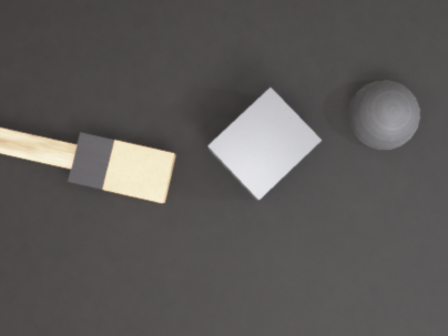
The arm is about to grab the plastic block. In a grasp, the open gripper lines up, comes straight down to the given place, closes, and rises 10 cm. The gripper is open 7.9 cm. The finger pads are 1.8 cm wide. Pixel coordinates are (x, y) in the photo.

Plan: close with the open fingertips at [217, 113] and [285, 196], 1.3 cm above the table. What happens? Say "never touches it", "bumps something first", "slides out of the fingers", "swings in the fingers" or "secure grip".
secure grip
